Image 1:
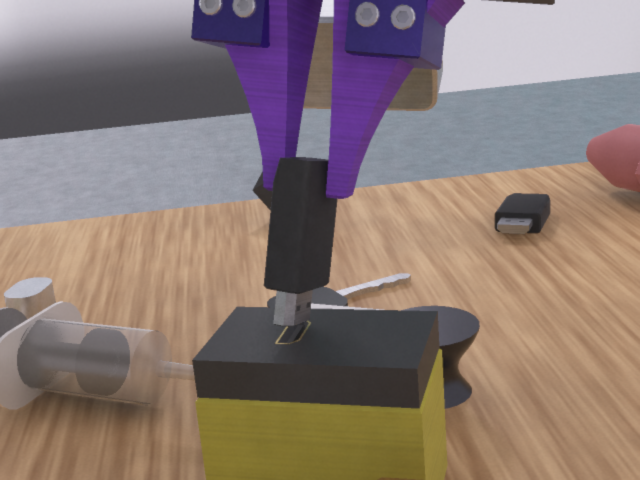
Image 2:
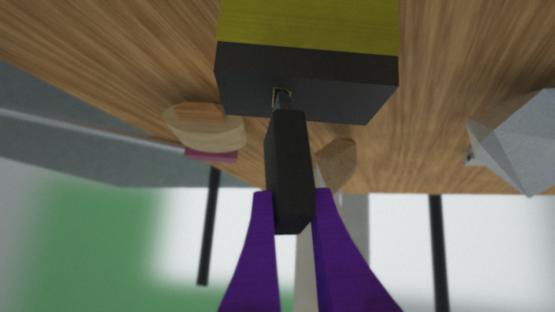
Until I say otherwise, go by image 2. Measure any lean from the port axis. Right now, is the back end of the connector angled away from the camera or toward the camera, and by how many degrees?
Toward the camera, 13.6 degrees
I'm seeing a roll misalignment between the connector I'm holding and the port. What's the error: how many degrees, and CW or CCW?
8.6° CW
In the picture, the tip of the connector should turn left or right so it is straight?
right
